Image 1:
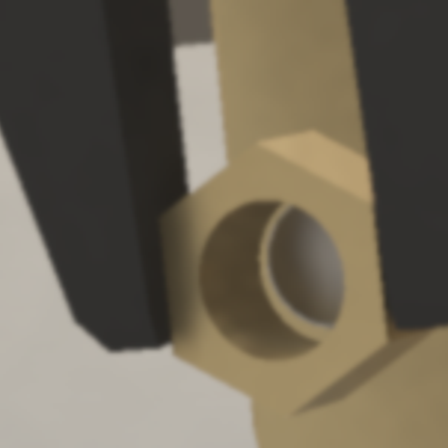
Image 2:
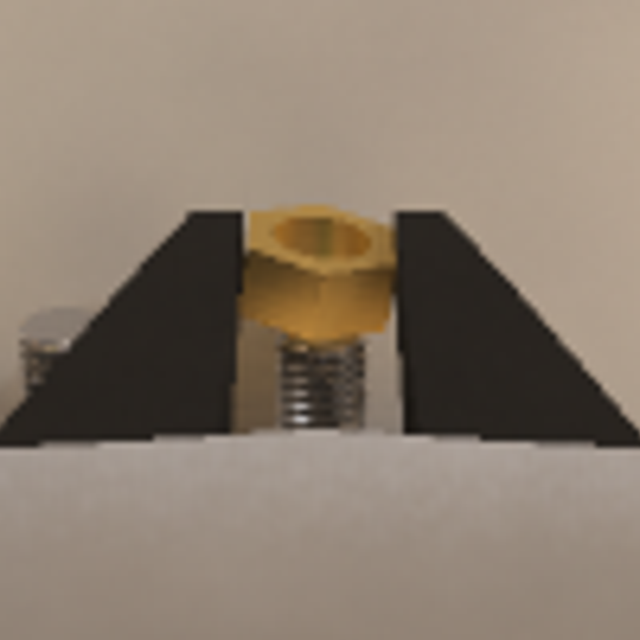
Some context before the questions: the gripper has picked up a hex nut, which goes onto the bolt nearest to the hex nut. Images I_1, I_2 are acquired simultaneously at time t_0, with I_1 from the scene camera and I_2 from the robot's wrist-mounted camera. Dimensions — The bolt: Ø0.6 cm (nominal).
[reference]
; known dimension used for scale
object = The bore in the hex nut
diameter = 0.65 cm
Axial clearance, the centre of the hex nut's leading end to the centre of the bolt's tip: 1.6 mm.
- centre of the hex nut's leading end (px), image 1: (331, 264)
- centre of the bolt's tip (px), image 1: (330, 259)
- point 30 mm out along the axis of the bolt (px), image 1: (28, 358)
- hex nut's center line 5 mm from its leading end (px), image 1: (272, 280)
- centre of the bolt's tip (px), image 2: (322, 329)
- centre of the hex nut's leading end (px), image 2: (312, 307)
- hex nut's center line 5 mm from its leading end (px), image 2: (322, 239)
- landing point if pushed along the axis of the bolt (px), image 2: (312, 329)
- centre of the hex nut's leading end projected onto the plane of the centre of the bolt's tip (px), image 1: (345, 260)
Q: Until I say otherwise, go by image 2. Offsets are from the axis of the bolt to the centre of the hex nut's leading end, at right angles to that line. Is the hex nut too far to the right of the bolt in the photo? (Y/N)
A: N
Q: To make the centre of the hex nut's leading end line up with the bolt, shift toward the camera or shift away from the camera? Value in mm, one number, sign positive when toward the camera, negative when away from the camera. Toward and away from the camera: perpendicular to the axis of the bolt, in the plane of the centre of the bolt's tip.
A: 0.1
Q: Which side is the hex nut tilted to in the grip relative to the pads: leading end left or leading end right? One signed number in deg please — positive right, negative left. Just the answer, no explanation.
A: -7
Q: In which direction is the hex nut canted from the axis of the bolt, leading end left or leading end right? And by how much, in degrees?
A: left, 7°
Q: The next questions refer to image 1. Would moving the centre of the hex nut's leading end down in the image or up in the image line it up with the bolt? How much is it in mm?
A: up, 0.2 mm
